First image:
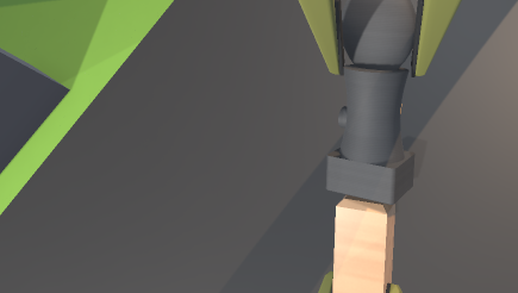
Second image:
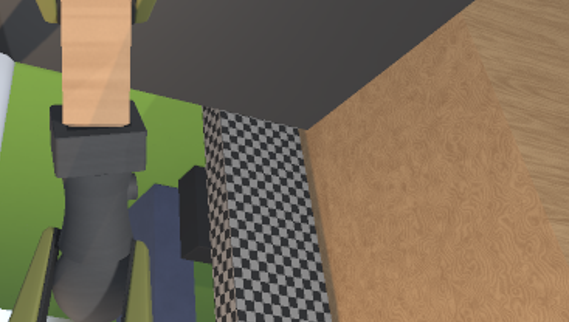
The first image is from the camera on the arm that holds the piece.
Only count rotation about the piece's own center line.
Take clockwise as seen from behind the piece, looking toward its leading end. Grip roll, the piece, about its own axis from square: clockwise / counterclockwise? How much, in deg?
24° clockwise
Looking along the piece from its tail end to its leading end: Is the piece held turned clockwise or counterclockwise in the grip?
Clockwise
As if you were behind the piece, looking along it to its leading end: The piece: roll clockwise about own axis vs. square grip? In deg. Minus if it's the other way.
24
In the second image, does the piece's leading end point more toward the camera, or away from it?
Toward
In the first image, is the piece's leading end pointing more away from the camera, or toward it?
Away
